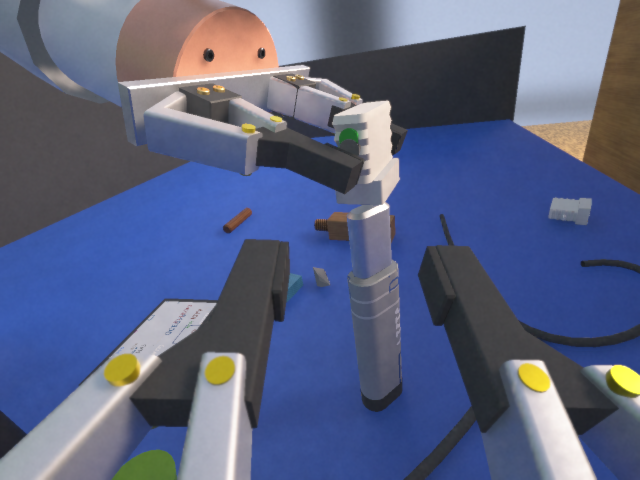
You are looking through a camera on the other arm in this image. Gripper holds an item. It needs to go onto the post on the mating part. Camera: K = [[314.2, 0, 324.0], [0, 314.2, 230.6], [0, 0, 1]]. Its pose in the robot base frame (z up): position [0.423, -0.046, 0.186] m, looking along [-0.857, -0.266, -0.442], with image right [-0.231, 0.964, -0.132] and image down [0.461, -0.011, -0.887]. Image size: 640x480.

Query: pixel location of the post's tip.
(367, 206)

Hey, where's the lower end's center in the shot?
(369, 191)

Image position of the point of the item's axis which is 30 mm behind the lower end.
(364, 121)

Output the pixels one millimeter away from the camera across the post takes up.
0.8

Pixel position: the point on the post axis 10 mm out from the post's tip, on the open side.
(366, 185)

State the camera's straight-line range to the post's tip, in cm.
14.5 cm

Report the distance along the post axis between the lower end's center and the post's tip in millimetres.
6.8 mm

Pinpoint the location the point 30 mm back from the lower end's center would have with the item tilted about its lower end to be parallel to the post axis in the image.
(364, 121)

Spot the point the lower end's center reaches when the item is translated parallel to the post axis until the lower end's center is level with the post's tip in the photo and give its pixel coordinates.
(370, 205)

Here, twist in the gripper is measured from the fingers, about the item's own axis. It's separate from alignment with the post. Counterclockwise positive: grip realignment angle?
-6°

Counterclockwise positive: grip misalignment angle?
+6°

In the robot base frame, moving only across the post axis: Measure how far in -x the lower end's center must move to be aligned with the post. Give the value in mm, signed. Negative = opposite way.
-1.6

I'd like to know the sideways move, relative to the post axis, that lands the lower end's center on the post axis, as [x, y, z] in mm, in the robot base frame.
[1.6, -1.1, 0.0]

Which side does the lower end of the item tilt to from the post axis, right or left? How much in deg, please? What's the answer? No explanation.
0 degrees

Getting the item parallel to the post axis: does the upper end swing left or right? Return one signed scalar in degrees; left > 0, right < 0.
0

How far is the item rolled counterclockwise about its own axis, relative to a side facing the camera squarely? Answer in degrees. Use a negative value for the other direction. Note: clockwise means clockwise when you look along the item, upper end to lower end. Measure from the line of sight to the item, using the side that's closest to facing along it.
-18

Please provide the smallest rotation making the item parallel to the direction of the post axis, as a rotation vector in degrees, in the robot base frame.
[0, 0, 0]

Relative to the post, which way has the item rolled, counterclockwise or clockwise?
counterclockwise

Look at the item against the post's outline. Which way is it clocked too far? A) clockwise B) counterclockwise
B

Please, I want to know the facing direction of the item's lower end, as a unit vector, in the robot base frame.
[0.00, 0.00, -1.00]

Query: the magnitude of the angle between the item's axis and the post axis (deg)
0 degrees
